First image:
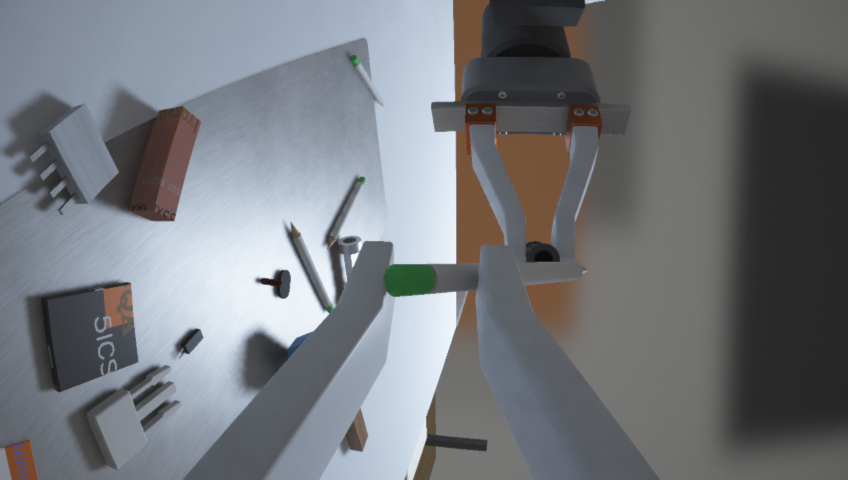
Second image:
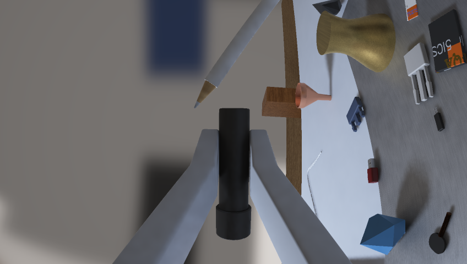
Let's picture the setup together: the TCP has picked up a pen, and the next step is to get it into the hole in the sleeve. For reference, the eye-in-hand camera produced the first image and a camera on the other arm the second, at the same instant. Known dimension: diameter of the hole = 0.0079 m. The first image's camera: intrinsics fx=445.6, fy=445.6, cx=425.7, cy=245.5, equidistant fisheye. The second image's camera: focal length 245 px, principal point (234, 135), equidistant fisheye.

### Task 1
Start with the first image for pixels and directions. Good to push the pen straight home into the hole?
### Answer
No. Tilt the pen's tail end 33° right, pivoting on its leading end. Shift the pen 18.7 mm left and 4.2 mm toward the top of the picture. Then guide it straight in.
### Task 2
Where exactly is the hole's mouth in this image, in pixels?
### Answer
(543, 260)
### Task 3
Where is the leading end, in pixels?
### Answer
(587, 269)
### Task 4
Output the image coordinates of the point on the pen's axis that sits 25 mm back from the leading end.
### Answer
(562, 271)
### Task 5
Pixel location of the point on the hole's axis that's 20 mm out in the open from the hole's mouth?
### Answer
(549, 261)
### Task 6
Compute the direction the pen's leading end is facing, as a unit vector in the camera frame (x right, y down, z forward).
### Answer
[0.68, 0.02, 0.73]
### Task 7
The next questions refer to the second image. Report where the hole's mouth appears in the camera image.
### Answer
(234, 108)
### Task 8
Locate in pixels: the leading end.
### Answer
(194, 108)
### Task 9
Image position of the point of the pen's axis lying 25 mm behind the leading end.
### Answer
(224, 64)
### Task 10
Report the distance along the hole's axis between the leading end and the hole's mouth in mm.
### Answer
0.3 mm
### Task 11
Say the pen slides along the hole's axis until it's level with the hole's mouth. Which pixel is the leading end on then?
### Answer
(194, 108)
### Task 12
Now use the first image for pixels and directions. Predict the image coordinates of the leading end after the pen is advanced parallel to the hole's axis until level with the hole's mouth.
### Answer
(587, 269)
